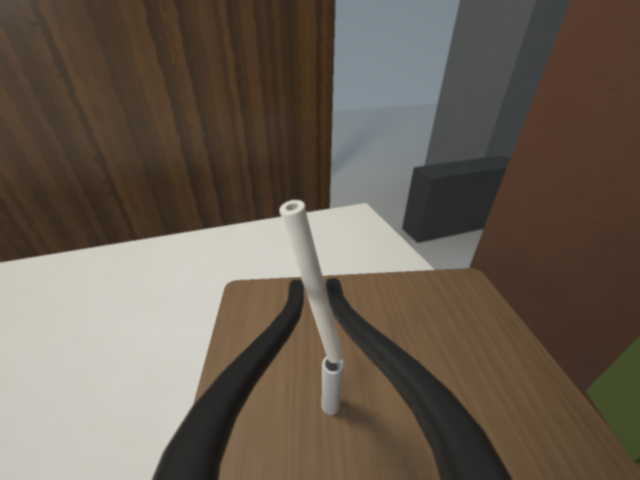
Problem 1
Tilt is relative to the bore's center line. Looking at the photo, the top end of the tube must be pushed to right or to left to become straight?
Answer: right
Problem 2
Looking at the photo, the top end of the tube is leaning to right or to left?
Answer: left
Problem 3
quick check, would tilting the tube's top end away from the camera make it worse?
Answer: no
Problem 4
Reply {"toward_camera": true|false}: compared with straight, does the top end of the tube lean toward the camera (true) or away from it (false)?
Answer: {"toward_camera": true}
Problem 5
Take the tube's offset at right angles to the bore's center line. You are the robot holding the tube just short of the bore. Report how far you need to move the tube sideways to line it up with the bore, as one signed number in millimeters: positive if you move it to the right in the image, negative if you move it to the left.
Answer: -1.2 mm
